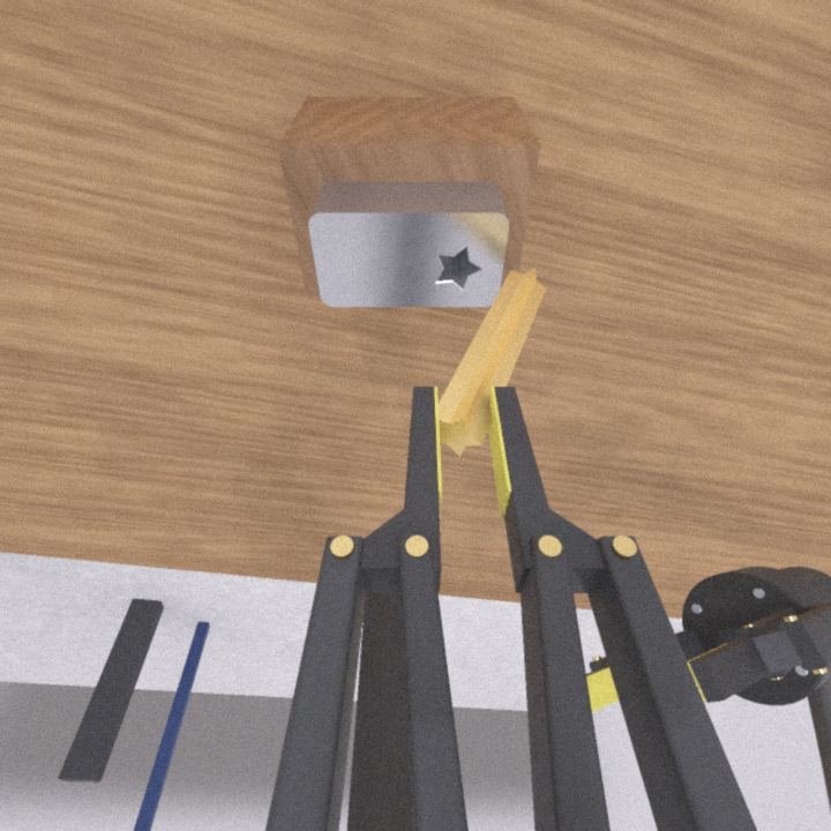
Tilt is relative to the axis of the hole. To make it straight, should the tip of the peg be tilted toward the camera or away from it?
The tip should be tilted 8° toward the camera.
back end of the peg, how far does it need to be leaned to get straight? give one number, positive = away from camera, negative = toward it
+8°
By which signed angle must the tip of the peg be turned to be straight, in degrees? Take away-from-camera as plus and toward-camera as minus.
-8°
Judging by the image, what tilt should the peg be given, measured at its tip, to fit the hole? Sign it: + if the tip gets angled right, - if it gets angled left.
-21°
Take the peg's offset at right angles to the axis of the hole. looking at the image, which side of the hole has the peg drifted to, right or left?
right
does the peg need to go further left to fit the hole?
yes
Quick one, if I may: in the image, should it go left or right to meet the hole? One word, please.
left
